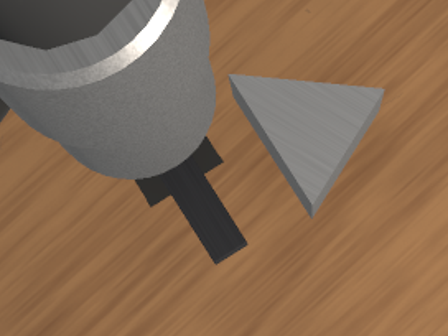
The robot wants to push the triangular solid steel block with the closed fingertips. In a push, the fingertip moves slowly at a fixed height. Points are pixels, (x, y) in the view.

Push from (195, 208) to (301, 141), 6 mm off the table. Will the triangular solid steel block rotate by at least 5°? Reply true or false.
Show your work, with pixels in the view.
In the view, it goes mostly right.
The center of mass is at (308, 132). Projected to the push's height, it's at (308, 139).
The push's line passes through the center of mass.
Pushing right, through the center of mass, slides it with almost no turn.
Answer: false
